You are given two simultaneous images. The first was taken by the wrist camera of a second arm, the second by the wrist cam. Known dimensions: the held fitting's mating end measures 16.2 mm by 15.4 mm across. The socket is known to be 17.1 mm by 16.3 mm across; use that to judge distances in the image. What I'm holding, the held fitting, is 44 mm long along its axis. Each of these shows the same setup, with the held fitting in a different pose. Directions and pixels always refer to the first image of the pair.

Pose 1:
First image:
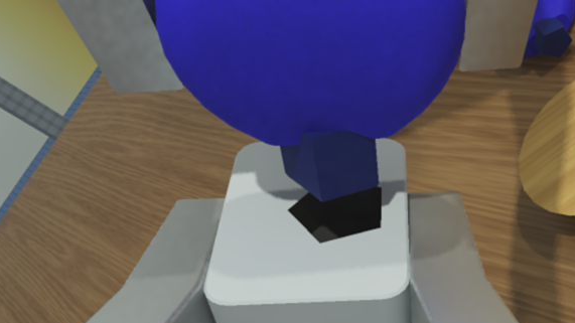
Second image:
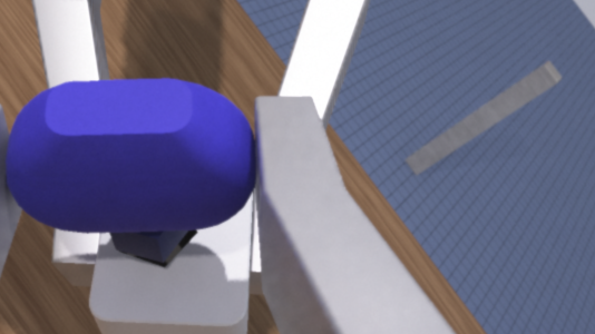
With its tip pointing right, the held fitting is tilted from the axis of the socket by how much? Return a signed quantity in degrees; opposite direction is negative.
0
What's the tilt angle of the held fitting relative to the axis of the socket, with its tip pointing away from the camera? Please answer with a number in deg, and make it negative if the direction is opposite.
-3
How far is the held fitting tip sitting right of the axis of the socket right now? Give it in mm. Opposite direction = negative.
0.4
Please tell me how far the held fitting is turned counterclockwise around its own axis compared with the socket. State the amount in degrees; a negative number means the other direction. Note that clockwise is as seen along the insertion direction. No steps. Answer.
5

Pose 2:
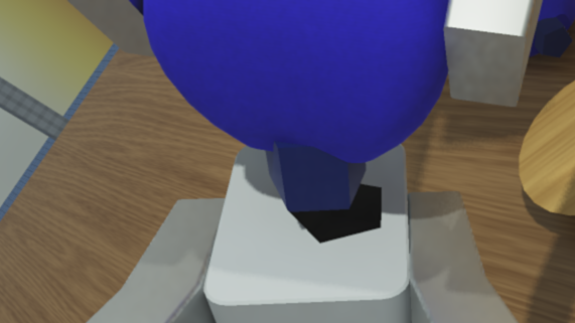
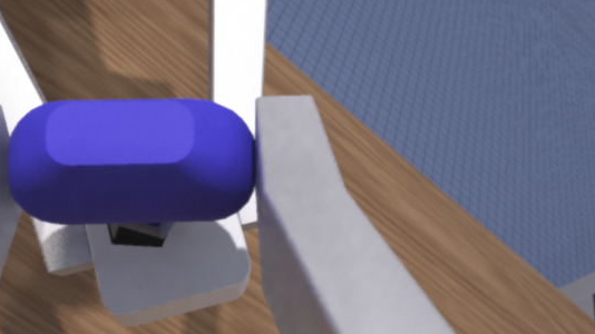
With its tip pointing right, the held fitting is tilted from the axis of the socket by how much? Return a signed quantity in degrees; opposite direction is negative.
-3
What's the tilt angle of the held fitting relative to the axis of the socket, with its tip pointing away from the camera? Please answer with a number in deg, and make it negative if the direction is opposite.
-2
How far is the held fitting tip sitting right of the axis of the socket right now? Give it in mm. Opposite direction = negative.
-2.9
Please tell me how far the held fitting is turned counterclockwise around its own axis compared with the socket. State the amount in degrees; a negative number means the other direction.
-13

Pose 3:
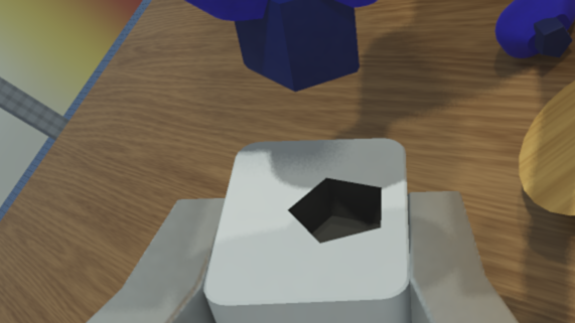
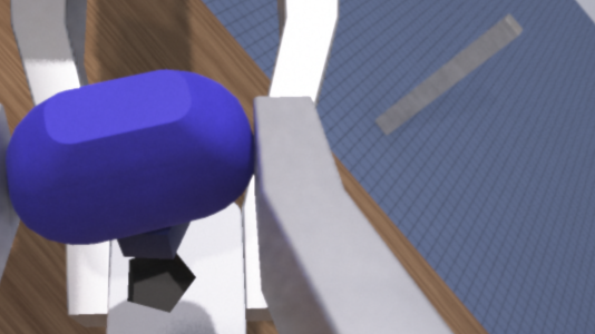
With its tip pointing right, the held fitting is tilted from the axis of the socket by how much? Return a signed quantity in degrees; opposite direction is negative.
0
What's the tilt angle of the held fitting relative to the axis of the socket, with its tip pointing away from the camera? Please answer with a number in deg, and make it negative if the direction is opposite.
0
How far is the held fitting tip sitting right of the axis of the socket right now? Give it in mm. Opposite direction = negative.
-1.8
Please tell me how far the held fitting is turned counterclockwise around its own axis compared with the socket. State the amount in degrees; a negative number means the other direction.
13

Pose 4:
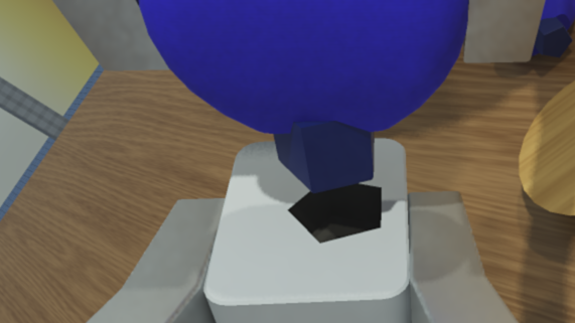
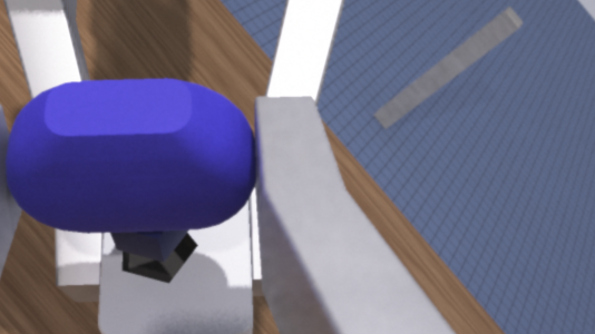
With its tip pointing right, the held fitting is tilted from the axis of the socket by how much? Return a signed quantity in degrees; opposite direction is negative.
0
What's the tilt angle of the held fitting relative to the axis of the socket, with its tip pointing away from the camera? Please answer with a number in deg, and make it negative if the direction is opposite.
0
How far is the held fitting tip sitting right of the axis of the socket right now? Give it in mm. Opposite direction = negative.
-0.1
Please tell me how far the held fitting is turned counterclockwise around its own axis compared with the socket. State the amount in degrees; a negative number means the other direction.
0

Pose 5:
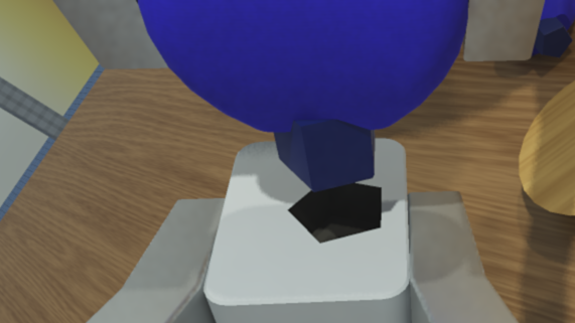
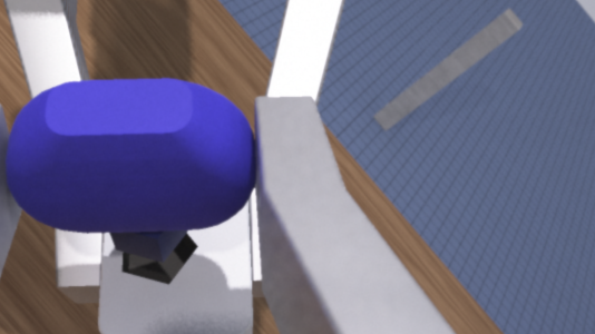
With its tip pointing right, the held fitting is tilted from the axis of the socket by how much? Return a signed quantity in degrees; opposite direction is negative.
0
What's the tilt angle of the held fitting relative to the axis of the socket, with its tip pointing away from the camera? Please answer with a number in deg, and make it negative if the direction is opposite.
0
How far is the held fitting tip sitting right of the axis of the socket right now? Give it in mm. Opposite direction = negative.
0.0
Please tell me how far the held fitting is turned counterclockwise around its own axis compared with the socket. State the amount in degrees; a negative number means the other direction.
0
